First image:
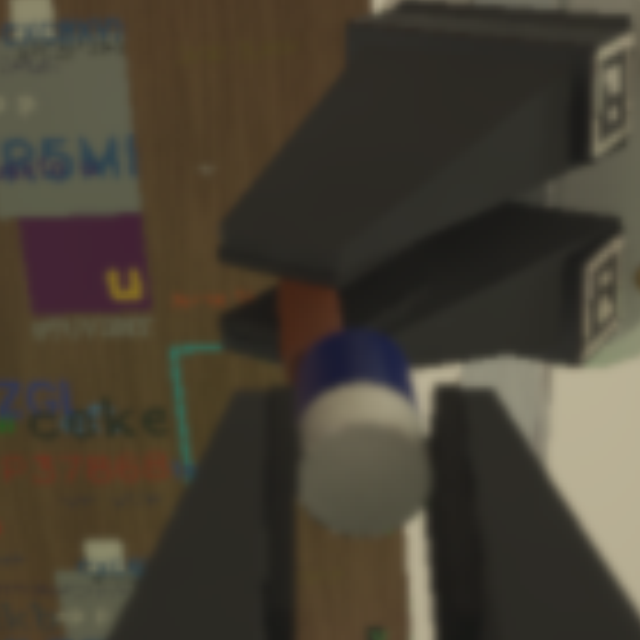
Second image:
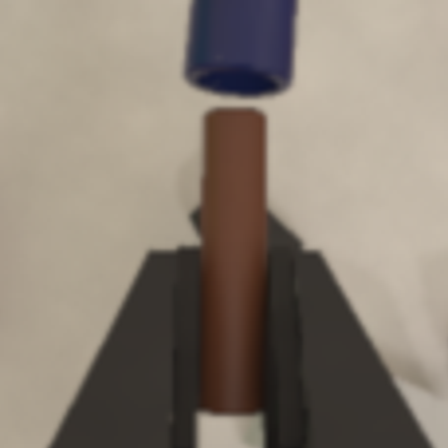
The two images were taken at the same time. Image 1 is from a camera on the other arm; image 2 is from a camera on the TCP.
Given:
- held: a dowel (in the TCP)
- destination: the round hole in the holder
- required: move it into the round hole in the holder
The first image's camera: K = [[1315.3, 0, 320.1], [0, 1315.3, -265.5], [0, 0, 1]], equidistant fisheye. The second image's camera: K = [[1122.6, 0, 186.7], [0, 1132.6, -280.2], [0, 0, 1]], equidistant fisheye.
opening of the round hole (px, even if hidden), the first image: (354, 378)
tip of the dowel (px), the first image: (315, 371)
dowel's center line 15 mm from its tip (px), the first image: (309, 314)
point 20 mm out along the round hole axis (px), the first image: (347, 316)
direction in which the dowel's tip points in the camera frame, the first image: [0.05, -0.05, -1.00]
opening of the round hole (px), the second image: (237, 83)
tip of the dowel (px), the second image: (234, 112)
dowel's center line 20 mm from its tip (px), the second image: (232, 308)
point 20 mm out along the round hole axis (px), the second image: (219, 283)
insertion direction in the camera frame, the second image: [0.10, -0.81, 0.57]
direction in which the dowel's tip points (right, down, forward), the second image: [0.02, -0.84, 0.54]
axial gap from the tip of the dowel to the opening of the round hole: 2.0 mm
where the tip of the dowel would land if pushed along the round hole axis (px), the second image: (236, 94)
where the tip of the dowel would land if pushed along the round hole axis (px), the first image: (316, 378)
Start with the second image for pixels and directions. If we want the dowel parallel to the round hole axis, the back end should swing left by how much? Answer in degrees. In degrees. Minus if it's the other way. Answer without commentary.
4
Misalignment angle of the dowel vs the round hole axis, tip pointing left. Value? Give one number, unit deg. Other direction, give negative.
4
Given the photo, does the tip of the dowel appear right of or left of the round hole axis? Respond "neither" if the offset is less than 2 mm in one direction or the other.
neither
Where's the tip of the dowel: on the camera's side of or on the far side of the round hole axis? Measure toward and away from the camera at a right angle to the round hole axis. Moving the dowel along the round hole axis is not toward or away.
far side
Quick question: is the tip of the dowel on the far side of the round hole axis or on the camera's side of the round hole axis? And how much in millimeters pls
3.7 mm to the far side
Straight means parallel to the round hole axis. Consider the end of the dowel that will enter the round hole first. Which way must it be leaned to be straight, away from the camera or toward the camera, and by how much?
Away from the camera, 2°
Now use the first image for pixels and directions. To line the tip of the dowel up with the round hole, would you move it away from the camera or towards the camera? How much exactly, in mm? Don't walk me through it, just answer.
0.3 mm away
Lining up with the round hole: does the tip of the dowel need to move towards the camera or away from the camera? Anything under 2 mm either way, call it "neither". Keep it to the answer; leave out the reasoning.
neither
